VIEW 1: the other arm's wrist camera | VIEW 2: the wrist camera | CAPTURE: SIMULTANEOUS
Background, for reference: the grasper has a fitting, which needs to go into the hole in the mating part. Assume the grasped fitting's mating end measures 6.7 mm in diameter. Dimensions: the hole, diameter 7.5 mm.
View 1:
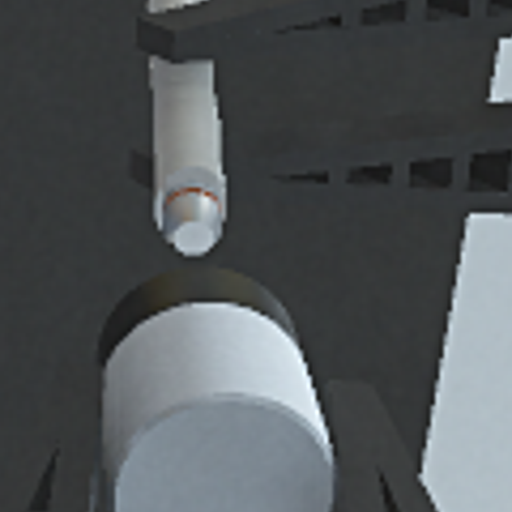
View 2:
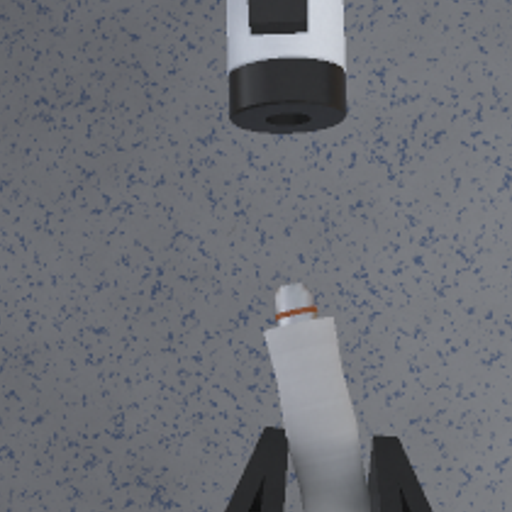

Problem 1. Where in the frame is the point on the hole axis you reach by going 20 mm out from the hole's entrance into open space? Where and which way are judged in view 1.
(178, 263)
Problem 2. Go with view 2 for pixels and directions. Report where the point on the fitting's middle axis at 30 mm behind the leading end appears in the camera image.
(331, 476)
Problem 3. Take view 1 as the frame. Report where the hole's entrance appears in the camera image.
(196, 354)
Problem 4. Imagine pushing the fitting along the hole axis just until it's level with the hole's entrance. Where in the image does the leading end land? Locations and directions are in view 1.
(220, 360)
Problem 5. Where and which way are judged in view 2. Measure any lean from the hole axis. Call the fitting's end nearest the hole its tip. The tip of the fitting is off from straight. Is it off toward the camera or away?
away
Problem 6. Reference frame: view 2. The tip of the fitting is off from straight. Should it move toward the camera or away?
toward
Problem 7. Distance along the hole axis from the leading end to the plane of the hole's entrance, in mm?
27.5 mm
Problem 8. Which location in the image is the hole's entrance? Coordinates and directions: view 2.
(288, 119)
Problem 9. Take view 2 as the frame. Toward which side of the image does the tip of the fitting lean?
Left
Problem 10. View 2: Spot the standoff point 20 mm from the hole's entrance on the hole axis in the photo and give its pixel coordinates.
(292, 241)
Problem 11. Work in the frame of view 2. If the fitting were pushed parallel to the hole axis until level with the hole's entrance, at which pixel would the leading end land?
(285, 115)
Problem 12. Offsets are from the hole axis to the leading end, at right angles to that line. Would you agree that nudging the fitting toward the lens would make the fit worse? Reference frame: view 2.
Yes
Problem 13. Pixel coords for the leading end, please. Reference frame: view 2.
(290, 286)
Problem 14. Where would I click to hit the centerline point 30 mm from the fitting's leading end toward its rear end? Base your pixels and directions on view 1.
(183, 100)
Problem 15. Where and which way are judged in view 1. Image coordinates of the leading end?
(193, 238)
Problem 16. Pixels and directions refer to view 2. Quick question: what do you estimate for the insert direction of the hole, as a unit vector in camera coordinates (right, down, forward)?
[-0.03, -0.99, 0.10]
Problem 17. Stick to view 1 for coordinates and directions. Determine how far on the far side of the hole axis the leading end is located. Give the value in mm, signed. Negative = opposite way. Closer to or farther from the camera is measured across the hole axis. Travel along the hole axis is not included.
1.1
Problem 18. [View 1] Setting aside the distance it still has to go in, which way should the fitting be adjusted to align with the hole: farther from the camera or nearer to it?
Nearer
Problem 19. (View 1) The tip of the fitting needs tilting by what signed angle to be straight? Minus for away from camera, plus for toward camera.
+9°
